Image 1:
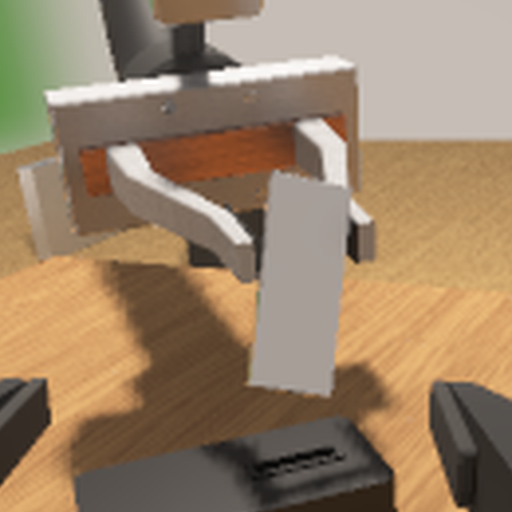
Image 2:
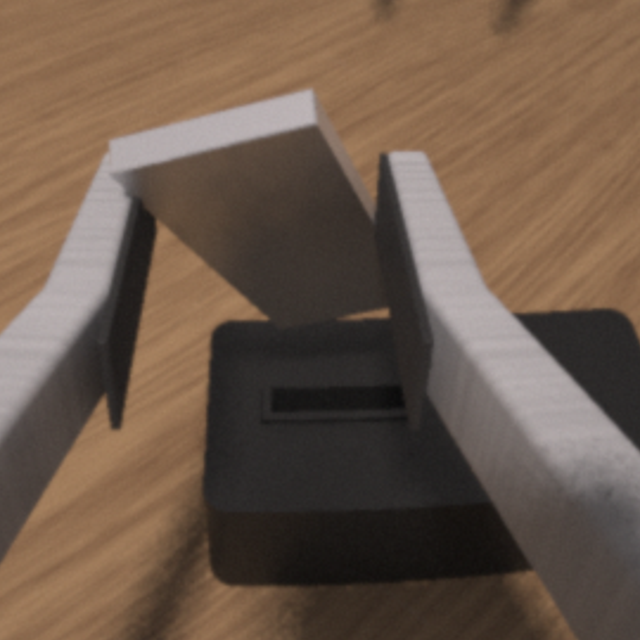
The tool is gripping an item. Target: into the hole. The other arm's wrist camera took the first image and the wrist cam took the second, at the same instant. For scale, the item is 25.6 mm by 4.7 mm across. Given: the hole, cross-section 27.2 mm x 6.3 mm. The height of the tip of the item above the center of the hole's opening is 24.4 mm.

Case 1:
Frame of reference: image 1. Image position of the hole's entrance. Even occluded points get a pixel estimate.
(294, 459)

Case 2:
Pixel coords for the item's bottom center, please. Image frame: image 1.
(289, 391)

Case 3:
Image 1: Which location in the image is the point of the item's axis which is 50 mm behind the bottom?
(305, 231)

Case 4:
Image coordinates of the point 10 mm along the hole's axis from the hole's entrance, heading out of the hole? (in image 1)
(291, 431)

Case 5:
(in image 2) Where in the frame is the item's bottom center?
(346, 304)

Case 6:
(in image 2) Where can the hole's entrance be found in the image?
(340, 398)

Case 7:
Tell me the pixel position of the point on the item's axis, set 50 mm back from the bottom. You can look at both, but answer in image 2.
(253, 189)

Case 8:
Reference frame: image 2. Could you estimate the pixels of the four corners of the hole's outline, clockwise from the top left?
(270, 387), (406, 384), (410, 408), (271, 412)

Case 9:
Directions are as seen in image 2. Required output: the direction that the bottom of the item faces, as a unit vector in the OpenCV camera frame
[0.32, 0.47, 0.82]

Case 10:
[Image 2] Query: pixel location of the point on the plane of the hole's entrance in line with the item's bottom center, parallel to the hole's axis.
(338, 391)

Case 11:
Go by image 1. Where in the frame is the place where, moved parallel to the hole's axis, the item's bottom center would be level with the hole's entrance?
(296, 461)

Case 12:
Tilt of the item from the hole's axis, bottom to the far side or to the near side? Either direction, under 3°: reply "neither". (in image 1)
near side

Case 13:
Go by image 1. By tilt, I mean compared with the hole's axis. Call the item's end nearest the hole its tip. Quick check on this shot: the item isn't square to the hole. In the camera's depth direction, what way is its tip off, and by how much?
Toward the camera, 31°

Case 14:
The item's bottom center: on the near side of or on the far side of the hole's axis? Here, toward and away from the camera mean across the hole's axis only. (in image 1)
near side

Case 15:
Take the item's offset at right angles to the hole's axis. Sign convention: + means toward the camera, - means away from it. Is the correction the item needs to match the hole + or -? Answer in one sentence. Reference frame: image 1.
The correction is -.

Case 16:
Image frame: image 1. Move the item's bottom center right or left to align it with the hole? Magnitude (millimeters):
left, 0.5 mm

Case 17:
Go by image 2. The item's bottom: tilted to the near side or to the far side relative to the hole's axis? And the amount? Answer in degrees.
far side, 30°

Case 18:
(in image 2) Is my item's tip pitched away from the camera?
Yes.

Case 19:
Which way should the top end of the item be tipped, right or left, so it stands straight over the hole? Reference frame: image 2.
It should be tipped right.

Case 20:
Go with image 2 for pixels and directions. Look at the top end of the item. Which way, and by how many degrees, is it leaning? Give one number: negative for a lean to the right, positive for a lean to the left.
+15°
